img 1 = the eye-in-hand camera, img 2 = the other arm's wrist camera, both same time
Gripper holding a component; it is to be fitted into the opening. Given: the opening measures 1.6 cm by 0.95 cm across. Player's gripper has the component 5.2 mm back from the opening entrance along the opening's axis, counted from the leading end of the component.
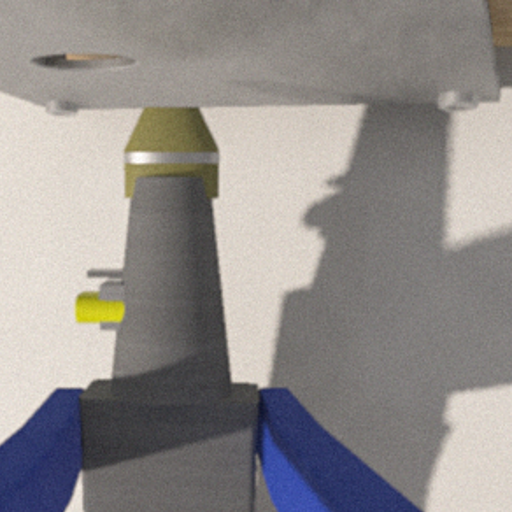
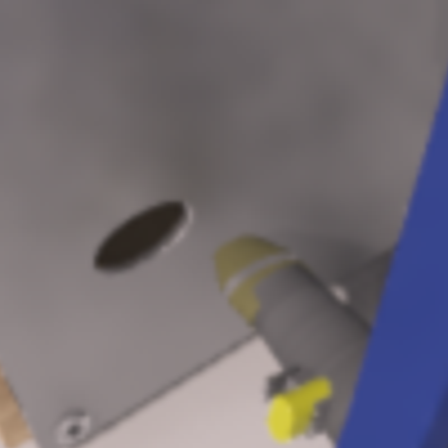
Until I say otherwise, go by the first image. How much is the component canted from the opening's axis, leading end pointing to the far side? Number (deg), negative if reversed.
-6

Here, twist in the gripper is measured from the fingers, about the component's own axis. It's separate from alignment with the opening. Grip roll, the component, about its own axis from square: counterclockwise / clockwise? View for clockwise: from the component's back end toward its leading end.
counterclockwise

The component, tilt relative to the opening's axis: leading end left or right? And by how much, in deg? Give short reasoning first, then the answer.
Leading end at (171, 107)
50 mm back along its center line: (171, 439)
If it were straight, that would be at (153, 447)
The difference has a component of 19.6 px right
At about 6.34 px/mm, that's 19.6 / 6.34 = 3.1 mm
Its back end leans asin(3.1 / 50) = 4° that way, so its leading end points left
=> left, 4°

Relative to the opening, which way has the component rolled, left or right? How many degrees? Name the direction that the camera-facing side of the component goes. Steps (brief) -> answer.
Across its leading end, its midline runs from (144, 107) to (198, 107)
Matched to the opening, that would run from (146, 108) to (196, 106)
So it's rolled about 17° right
=> right, 17°

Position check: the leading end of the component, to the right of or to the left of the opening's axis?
right

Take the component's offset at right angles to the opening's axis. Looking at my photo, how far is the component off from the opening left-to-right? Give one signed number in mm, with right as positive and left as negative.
+12.7 mm

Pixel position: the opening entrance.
(83, 62)

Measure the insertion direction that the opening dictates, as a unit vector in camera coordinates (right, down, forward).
[0.06, -0.98, -0.19]

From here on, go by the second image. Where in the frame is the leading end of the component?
(235, 247)

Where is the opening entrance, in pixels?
(143, 237)

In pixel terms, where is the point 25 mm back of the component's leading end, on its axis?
(340, 364)

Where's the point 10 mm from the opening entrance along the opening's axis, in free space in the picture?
(183, 281)

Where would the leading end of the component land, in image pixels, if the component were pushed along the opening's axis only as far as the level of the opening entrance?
(215, 226)

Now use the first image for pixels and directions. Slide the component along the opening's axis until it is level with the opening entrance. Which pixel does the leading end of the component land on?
(173, 69)
